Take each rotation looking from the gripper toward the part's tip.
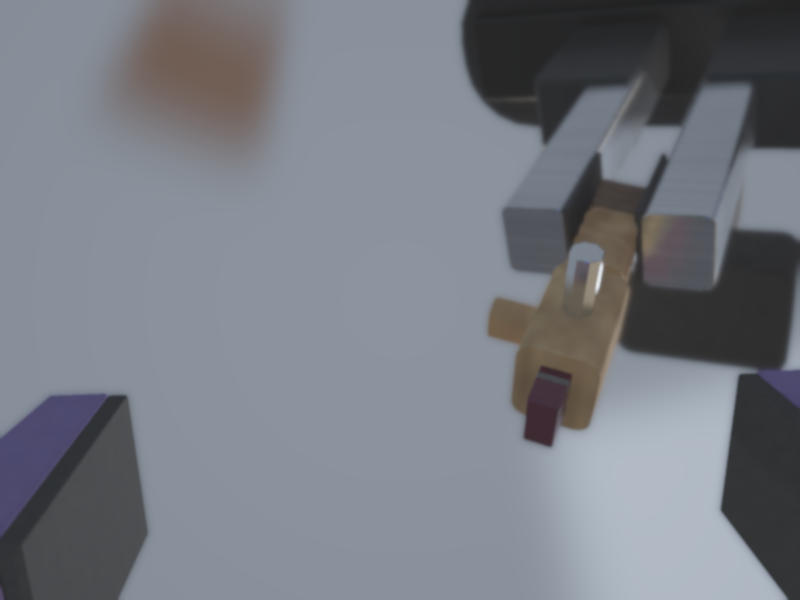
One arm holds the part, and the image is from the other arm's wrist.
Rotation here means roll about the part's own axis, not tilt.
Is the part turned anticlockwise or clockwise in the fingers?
anticlockwise
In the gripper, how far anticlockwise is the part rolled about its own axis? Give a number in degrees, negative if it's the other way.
12
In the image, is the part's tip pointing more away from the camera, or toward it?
toward
